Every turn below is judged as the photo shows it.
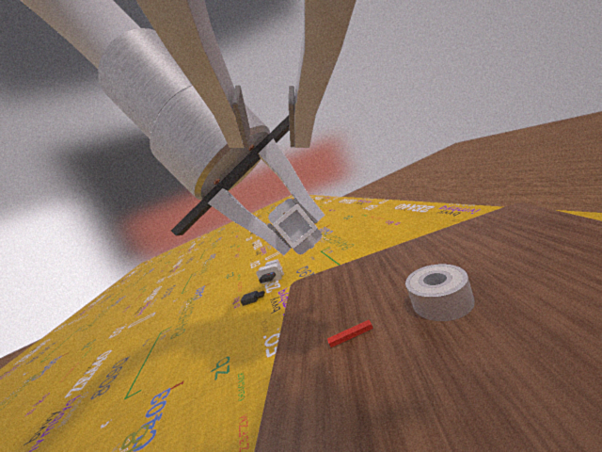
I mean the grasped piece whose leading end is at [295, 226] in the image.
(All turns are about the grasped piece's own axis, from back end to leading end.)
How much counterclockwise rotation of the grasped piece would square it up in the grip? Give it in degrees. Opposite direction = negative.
5
